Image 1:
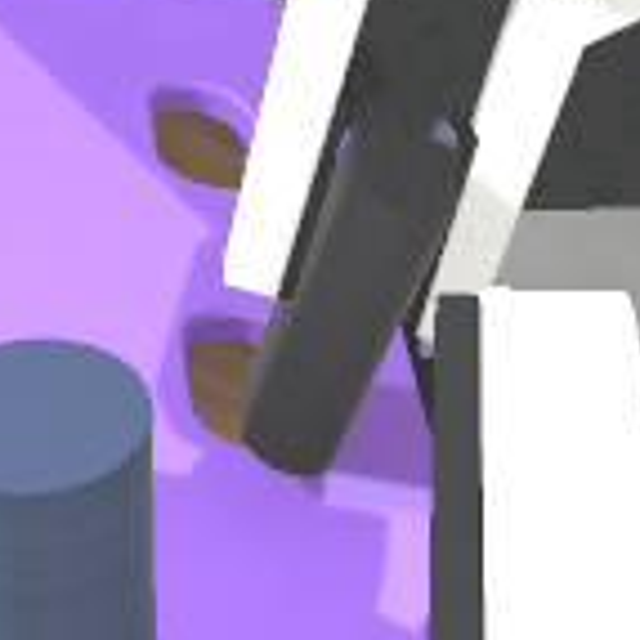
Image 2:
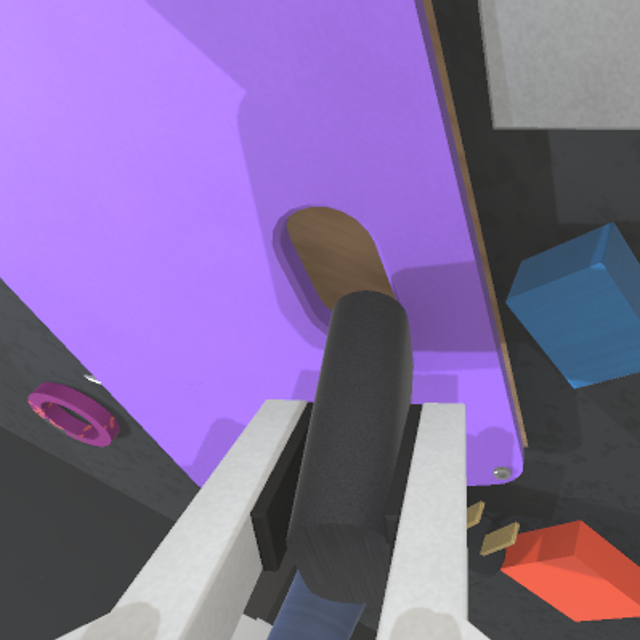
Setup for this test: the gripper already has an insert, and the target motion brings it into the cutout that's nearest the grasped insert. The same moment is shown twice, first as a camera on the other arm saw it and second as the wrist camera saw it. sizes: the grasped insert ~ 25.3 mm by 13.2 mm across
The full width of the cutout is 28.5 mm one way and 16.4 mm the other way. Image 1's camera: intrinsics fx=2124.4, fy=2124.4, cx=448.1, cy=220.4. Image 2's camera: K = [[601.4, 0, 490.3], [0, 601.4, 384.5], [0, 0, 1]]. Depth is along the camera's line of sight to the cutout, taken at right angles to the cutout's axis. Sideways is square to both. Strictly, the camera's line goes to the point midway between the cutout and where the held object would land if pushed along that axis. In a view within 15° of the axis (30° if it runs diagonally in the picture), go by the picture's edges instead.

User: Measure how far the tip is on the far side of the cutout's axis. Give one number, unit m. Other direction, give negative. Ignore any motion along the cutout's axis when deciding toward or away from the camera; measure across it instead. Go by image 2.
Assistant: 0.0079

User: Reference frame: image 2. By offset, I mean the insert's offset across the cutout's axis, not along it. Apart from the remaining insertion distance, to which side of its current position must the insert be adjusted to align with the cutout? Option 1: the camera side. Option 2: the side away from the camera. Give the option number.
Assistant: 1

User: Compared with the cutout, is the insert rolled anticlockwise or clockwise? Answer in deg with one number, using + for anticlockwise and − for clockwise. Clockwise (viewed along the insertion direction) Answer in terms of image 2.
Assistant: -11

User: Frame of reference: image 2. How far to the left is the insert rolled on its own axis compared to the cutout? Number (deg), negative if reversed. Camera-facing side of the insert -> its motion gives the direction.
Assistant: -11

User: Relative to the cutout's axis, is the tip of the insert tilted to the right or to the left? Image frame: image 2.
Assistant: Left

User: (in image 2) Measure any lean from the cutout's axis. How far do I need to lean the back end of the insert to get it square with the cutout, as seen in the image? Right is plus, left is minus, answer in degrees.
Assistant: -5°

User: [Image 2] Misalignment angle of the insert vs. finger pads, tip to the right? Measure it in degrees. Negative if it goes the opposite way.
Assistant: -3
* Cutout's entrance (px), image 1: [250, 376]
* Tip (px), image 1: [292, 409]
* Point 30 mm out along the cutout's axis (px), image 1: [303, 199]
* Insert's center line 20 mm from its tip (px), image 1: [343, 296]
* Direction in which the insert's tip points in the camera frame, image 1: [-0.36, 0.76, 0.54]
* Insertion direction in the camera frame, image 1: [-0.28, 0.80, 0.53]
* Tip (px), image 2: [374, 344]
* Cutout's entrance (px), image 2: [340, 281]
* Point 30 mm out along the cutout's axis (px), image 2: [294, 413]
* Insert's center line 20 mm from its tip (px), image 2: [363, 431]
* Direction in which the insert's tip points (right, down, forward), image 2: [-0.04, -0.75, 0.66]
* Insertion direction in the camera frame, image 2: [0.05, -0.74, 0.68]
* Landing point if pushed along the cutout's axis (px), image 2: [378, 328]
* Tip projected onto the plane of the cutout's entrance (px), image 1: [284, 433]
